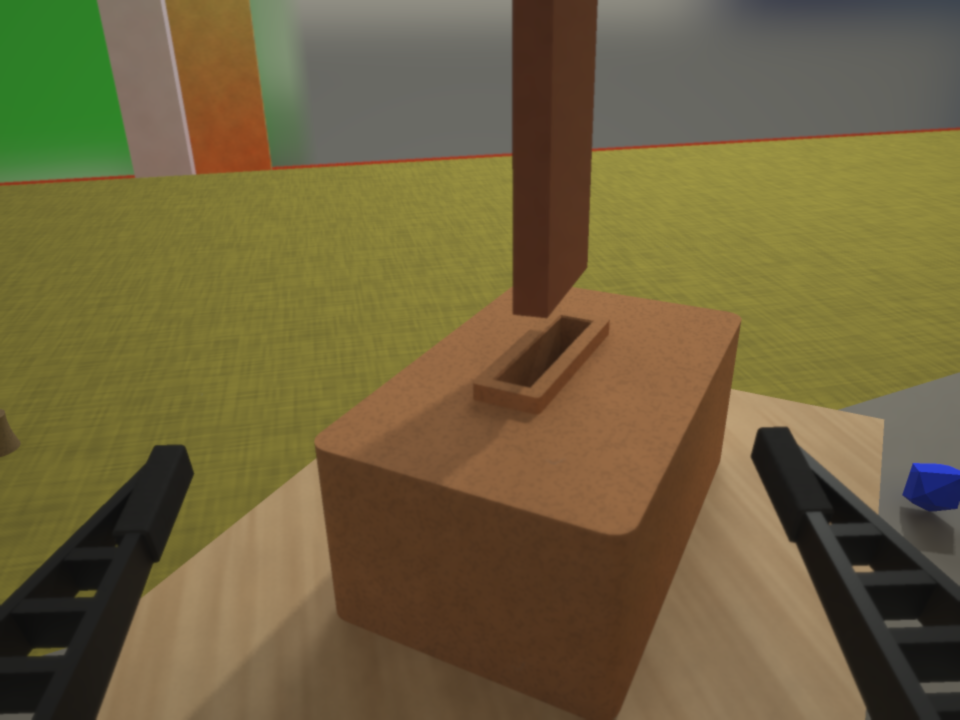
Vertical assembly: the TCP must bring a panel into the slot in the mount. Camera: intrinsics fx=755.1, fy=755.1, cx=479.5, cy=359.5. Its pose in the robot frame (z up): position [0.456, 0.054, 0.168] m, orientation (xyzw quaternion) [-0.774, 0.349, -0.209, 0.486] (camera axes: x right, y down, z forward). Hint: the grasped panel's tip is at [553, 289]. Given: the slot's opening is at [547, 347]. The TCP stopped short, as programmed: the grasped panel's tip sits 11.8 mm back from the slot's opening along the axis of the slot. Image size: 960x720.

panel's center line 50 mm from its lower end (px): [559, 15]
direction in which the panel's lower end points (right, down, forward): [0.02, 0.92, 0.39]
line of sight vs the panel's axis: 72 degrees
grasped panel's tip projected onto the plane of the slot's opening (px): [551, 343]
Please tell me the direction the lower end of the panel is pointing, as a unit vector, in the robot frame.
[-0.04, -0.04, -1.00]
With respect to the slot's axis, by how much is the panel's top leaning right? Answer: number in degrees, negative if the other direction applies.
0
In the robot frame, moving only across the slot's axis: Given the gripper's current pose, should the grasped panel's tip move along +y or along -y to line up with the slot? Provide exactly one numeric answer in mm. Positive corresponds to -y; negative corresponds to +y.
+1
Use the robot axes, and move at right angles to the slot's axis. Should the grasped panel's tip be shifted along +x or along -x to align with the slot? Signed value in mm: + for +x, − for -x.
-2
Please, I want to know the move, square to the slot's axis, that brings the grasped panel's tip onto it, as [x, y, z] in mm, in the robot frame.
[-2.3, -0.5, 0.0]
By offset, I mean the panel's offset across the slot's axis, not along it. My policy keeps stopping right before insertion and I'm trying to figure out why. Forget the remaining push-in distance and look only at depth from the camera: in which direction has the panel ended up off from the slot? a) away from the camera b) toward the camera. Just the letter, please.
a
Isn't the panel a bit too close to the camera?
No
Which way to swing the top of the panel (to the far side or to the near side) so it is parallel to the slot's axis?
near side
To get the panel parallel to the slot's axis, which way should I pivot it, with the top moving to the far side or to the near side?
near side
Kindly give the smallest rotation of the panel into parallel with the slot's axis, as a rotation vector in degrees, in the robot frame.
[2, -2, 0]
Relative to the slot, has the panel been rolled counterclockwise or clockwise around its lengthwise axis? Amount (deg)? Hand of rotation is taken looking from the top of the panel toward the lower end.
counterclockwise, 7 degrees
